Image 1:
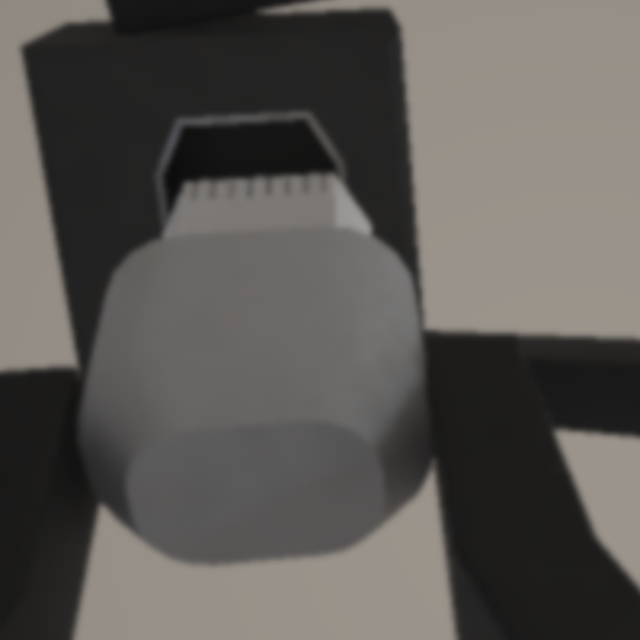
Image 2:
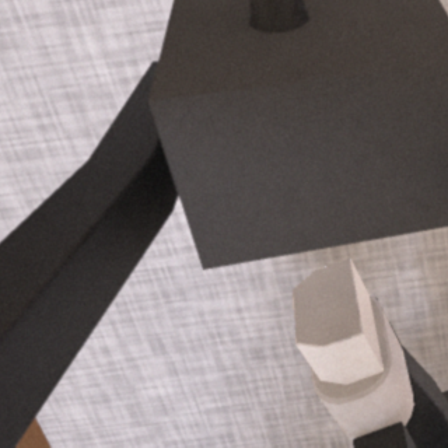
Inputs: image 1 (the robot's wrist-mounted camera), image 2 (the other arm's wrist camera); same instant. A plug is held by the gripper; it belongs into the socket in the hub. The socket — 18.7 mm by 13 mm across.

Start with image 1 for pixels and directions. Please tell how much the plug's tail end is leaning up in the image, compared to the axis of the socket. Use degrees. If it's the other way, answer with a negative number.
-13
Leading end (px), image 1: [269, 242]
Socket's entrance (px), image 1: [252, 183]
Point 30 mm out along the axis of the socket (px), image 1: [237, 246]
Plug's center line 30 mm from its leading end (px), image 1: [261, 427]
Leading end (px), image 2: [325, 304]
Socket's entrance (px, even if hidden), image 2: [305, 180]
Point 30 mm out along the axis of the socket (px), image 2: [323, 295]
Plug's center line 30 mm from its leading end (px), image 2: [369, 380]
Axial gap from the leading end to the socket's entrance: 29 mm
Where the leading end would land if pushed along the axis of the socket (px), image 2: [306, 191]
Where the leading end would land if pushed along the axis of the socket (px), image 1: [278, 181]
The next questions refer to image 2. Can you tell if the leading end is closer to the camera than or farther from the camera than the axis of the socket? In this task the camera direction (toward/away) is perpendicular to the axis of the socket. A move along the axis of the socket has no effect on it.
Closer
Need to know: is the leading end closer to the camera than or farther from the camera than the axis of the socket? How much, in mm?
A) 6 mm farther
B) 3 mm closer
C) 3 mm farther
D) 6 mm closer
B
